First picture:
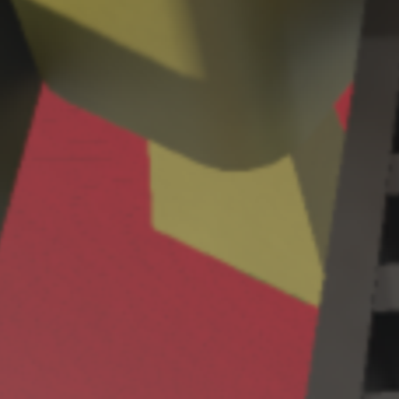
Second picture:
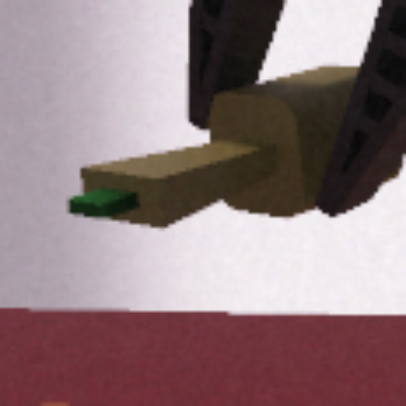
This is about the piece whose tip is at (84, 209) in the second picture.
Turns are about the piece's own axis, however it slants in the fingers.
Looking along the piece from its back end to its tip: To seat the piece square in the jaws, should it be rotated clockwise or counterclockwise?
counterclockwise
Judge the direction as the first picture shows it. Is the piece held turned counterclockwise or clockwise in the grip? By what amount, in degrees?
clockwise, 27.9 deg
